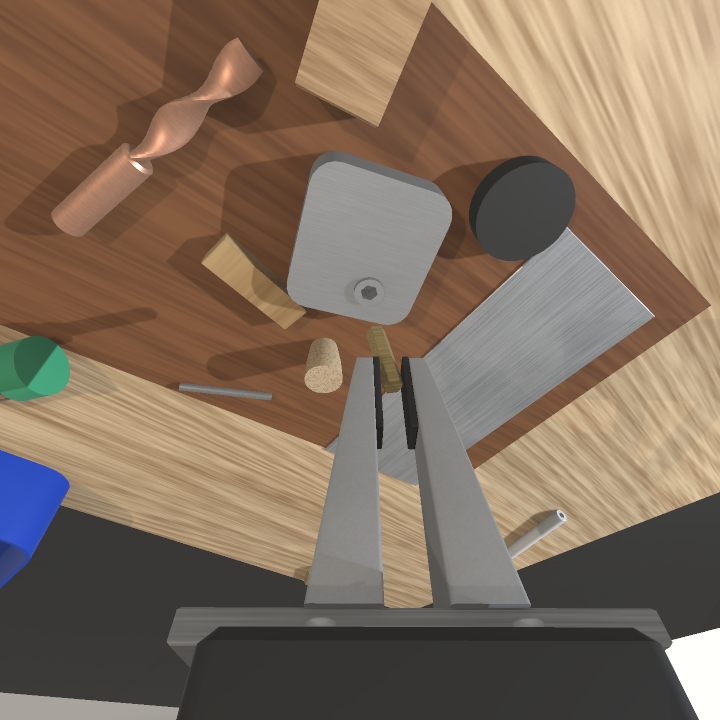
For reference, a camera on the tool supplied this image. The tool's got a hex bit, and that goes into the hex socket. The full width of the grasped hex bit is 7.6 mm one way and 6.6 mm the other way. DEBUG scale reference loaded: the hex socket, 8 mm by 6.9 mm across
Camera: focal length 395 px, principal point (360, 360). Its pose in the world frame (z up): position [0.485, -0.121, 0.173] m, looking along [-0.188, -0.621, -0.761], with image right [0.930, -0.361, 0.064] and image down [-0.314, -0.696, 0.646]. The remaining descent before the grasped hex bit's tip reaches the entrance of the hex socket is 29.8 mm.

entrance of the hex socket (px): (369, 292)
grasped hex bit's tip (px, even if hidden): (375, 331)
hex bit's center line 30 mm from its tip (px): (393, 385)
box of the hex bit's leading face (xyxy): [367, 325, 382, 337]
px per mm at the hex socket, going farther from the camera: 1.9
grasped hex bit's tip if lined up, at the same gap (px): (375, 332)
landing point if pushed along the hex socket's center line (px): (369, 292)
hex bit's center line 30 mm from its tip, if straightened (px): (383, 384)
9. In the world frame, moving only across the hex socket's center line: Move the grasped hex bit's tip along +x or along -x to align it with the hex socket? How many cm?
0.0 cm
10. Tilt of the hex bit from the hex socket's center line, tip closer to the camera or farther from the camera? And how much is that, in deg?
closer, 3°
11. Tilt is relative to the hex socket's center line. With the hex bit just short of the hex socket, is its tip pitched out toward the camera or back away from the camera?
Out toward the camera
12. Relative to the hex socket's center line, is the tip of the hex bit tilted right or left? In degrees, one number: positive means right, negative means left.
-6
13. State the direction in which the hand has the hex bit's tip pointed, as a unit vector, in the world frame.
[-0.09, 0.07, -0.99]
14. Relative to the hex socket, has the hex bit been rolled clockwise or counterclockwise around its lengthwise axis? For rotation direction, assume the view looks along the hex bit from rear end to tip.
counterclockwise
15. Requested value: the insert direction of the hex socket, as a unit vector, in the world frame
[0.00, 0.00, -1.00]
